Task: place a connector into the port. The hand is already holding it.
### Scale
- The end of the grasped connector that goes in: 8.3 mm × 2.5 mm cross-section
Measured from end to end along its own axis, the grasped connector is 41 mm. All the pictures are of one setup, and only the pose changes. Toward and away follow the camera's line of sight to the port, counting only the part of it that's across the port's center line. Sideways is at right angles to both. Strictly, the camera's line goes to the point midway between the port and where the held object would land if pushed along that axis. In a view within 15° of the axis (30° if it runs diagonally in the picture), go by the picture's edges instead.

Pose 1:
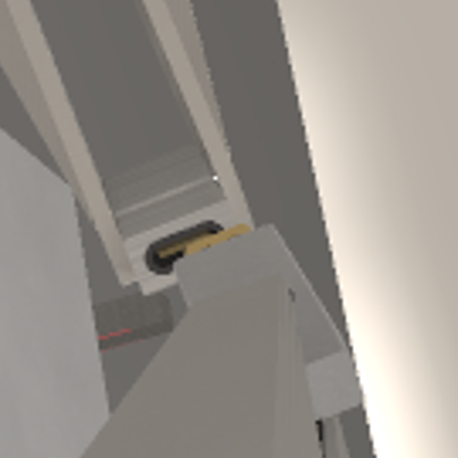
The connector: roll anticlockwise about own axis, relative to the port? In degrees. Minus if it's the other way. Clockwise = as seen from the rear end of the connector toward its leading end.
-1
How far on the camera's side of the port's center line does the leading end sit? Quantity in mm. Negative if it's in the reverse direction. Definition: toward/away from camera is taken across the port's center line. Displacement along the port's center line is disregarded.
1.2
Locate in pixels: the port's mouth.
[185, 248]
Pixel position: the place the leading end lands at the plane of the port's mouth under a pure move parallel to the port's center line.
[210, 226]
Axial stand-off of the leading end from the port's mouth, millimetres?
5.4 mm

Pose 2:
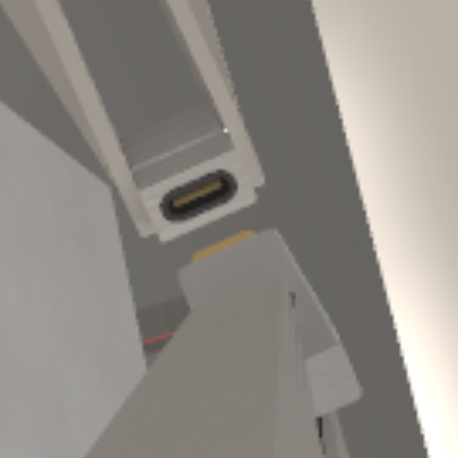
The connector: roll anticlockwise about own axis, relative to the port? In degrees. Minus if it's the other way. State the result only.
0
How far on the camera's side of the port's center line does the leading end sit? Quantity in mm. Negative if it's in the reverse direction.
0.0
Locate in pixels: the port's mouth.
[198, 196]
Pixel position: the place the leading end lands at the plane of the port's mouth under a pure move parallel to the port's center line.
[198, 196]
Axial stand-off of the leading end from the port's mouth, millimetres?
19.5 mm

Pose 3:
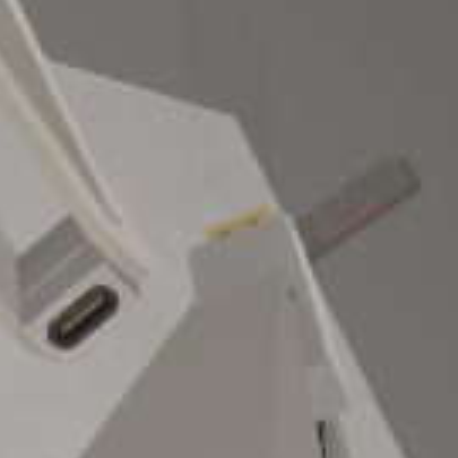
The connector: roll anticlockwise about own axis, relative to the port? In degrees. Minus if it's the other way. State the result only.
-18
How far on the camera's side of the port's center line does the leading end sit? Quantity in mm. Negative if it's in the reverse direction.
9.4
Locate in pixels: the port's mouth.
[82, 317]
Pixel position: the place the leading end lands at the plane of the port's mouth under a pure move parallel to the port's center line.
[229, 201]
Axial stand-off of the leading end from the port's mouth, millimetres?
8.2 mm

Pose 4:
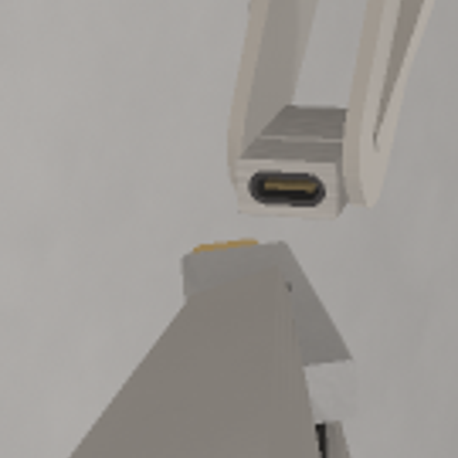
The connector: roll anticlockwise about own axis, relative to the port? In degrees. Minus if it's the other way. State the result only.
1
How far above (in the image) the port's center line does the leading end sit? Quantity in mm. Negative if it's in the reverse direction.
1.6
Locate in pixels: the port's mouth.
[286, 189]
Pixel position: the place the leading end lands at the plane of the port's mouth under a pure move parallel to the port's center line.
[284, 177]
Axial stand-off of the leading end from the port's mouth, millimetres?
25.4 mm

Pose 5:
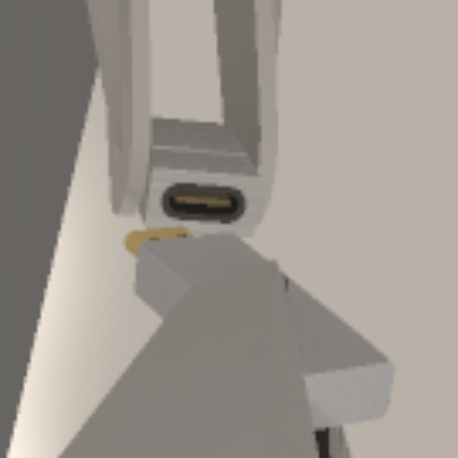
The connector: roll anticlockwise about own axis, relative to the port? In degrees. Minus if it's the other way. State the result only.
3
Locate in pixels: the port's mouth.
[203, 203]
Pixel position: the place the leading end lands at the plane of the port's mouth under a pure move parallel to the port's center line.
[146, 215]
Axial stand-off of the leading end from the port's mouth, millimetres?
7.9 mm
